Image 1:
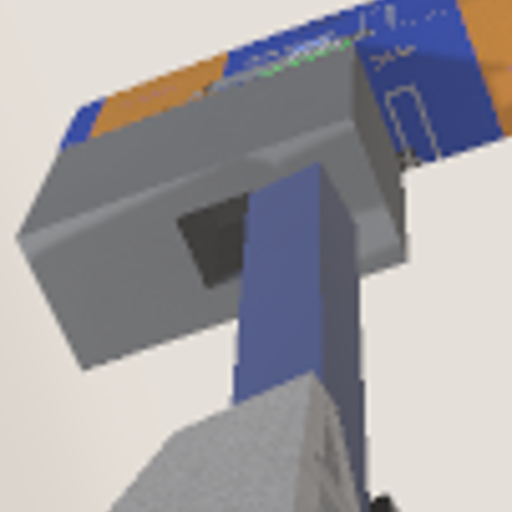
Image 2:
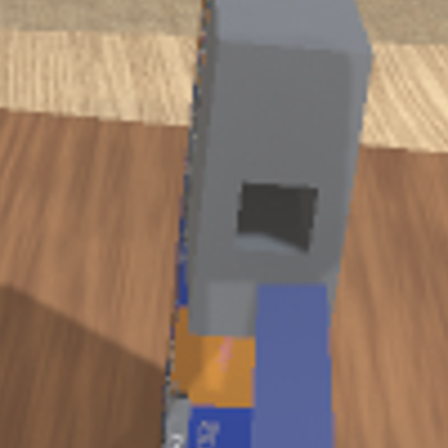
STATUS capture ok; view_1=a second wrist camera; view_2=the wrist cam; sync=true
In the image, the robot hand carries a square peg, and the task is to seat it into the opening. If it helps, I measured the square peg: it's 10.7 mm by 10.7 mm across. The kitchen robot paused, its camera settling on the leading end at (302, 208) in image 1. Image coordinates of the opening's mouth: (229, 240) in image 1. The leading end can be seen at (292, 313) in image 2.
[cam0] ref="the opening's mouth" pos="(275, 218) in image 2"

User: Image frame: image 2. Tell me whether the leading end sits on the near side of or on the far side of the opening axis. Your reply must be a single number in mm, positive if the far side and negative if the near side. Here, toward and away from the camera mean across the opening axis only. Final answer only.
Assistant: 13.2

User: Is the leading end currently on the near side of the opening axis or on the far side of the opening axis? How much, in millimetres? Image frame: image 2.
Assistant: 13.2 mm to the far side

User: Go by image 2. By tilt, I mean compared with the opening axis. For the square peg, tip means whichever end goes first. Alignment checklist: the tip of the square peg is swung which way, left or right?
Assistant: right

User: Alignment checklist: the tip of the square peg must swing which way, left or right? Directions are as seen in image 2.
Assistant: left

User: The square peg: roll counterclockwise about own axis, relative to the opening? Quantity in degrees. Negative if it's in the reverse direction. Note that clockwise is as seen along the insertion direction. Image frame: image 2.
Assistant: 6

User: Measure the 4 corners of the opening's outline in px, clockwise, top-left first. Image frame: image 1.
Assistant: (174, 218), (253, 190), (284, 263), (207, 289)

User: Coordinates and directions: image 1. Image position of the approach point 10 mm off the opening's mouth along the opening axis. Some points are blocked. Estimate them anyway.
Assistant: (223, 270)

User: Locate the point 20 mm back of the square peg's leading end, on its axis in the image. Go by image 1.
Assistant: (301, 280)

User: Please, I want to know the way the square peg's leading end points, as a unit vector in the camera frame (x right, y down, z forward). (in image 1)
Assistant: [-0.02, -0.60, 0.80]

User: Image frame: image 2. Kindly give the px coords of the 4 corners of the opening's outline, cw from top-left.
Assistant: (242, 182), (318, 187), (308, 254), (234, 249)

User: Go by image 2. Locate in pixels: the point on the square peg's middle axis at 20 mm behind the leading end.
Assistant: (292, 386)

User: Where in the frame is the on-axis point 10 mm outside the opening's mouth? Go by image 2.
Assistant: (280, 250)

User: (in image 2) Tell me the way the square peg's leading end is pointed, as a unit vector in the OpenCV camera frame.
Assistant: [0.00, -0.44, 0.90]

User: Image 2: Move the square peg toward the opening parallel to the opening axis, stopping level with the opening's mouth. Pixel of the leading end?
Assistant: (289, 289)

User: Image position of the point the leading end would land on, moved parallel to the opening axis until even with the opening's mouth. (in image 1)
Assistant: (304, 189)
